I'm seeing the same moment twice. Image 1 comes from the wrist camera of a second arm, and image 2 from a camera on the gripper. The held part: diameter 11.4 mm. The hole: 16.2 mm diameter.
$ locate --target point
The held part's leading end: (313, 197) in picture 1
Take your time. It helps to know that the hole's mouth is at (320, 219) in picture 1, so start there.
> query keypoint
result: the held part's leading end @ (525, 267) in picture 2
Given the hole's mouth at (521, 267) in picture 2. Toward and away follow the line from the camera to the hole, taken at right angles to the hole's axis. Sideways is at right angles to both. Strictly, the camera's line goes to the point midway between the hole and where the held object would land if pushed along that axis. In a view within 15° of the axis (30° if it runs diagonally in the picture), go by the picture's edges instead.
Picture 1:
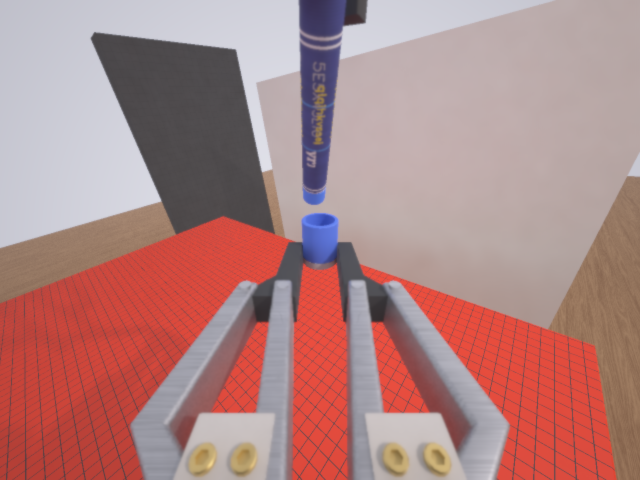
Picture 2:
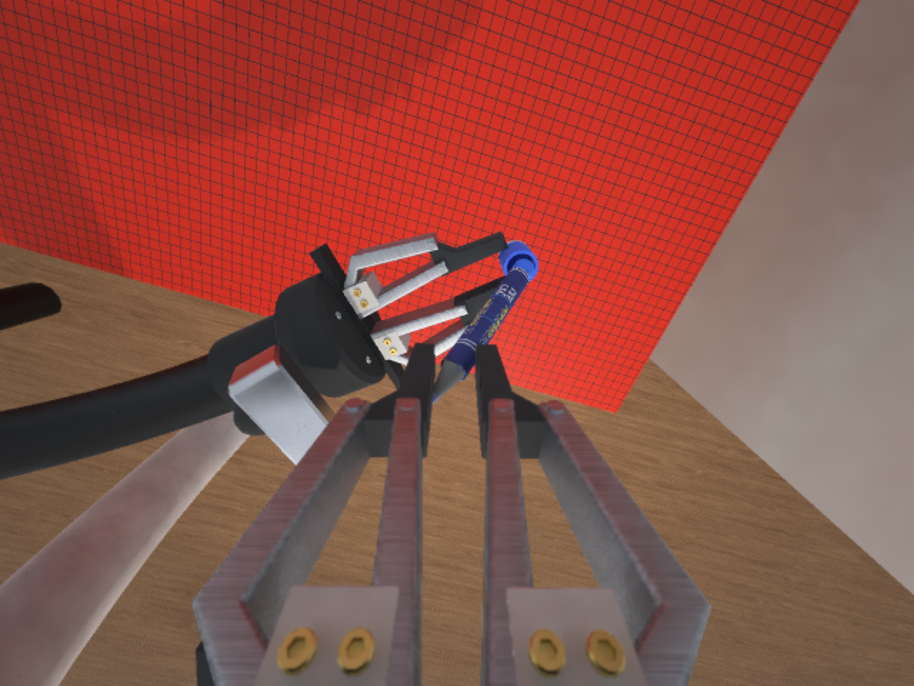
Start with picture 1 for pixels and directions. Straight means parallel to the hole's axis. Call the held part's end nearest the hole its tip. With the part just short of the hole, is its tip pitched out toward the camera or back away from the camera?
Back away from the camera
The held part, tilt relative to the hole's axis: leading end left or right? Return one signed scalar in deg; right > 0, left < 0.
-2
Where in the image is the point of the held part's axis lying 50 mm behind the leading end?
(317, 101)
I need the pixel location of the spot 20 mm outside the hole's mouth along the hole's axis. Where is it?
(320, 182)
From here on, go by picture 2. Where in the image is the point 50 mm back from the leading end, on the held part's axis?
(485, 324)
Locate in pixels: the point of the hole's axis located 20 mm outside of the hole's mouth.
(527, 278)
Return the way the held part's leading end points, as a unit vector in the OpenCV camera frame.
[0.48, -0.64, 0.61]
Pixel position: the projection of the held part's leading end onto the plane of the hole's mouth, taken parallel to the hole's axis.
(521, 261)
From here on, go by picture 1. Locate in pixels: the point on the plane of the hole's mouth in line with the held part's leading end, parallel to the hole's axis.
(314, 218)
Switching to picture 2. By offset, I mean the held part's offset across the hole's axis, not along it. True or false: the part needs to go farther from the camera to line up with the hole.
True
